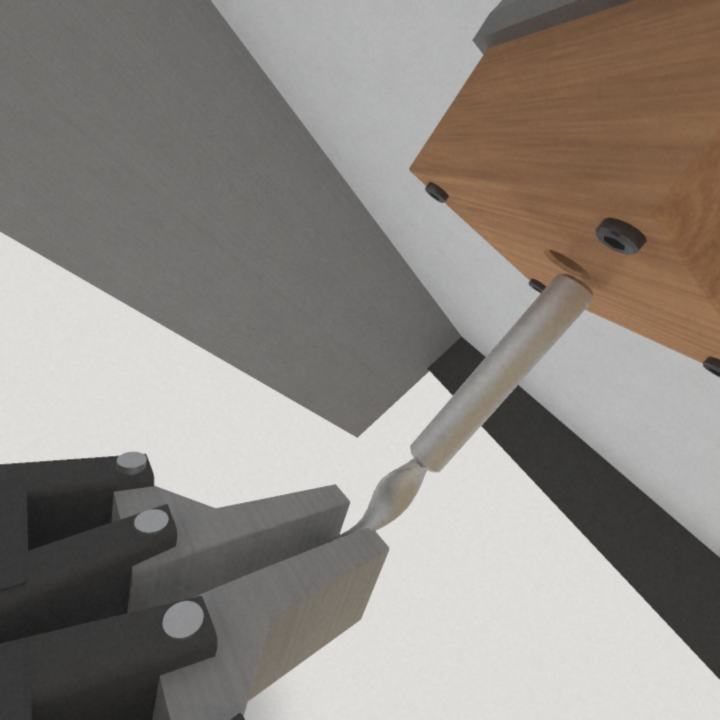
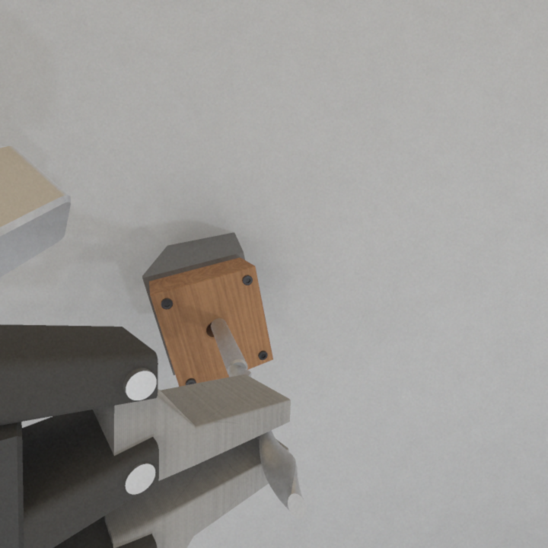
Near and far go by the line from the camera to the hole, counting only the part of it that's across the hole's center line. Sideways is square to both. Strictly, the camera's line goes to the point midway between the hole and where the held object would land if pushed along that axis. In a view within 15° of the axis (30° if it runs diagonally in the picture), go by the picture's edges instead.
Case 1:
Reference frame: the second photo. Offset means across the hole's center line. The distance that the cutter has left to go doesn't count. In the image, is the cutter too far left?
No

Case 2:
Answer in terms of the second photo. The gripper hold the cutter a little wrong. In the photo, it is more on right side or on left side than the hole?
Right side

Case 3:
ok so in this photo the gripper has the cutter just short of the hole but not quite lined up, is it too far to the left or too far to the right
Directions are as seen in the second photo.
too far to the right

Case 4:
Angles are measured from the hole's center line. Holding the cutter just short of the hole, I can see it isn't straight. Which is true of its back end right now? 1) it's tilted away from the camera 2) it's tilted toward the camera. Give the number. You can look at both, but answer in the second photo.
2

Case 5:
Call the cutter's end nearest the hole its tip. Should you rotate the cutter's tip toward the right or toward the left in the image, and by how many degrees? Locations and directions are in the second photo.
Toward the left, 3°

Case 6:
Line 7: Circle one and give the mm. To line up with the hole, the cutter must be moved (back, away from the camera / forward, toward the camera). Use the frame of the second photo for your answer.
Back, away from the camera, 2.2 mm

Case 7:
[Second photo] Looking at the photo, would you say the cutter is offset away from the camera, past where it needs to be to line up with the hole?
No

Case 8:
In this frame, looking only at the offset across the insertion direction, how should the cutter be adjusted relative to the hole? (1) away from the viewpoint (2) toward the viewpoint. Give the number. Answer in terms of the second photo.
1
